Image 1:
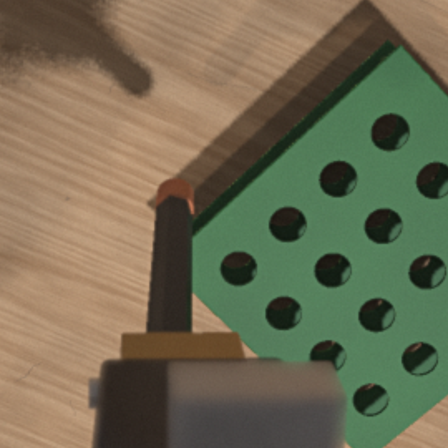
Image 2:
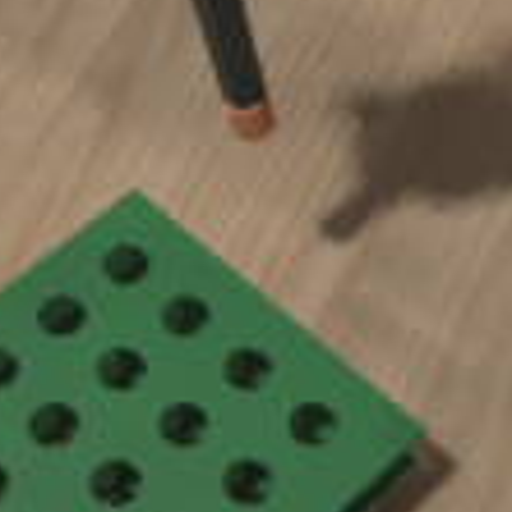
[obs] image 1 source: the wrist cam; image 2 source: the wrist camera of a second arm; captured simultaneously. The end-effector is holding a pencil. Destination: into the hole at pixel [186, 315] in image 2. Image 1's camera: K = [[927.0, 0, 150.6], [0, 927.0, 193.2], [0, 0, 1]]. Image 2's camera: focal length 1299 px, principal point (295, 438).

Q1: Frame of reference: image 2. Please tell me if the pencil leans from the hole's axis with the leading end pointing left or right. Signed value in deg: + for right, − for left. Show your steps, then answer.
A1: Leading end at (254, 127)
30 mm back along its center line: (229, 40)
If it were straight, that would be at (255, 39)
The difference has a component of 26.1 px left
At about 4.42 px/mm, that's 26.1 / 4.42 = 5.9 mm
Its rear end leans asin(5.9 / 30) = 11° that way, so its leading end points right
Answer: 11
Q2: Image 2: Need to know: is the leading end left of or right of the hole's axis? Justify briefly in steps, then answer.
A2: Leading end at (254, 127), hole at (186, 315)
Gap along the axis ≈ 28.6 mm
Pushed straight in, it lands at (254, 198)
Its miss has a component of 72.0 px right
Scale that way ≈ 3.85 px/mm
Offset = 72.0 / 3.85 = 18.7 mm
Answer: Right
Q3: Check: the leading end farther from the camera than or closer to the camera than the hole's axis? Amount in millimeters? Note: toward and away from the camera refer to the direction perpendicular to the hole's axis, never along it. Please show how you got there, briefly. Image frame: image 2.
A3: Image 2: leading end at (254, 127), hole at (186, 315)
Image 1: leading end at (175, 193), hole at (287, 224)
Let g be the gap along the axis, d the offset away from image 2's camera, and s the offset to the right in image 2
s ≈ 18.7 mm
In image 2 it looks 45.3 mm out along the axis: 0.54 g + 0.84 d - 0.04 s = 45.3
In image 1 it looks -27.6 mm across the axis (right is positive): -0.94 d + 0.35 s = -27.6
Solving: g = 28.8 mm, d = 36.3 mm
Answer: Farther, 36.3 mm
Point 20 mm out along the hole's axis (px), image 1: (294, 242)
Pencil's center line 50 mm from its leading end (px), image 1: (171, 280)
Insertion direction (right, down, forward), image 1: [0.03, -0.25, 0.97]
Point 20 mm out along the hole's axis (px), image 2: (182, 271)
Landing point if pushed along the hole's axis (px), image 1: (175, 171)
